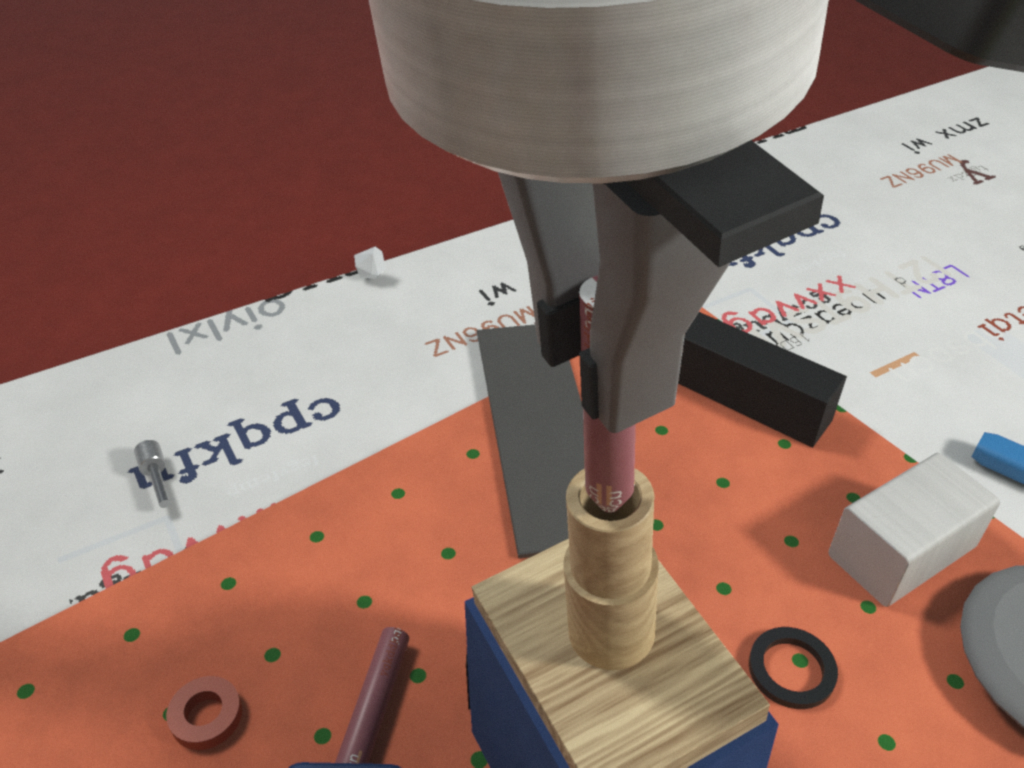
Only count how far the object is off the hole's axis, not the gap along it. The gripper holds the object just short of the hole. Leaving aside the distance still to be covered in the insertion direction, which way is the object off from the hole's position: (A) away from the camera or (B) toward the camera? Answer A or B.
B
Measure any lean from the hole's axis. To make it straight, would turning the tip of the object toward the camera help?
No
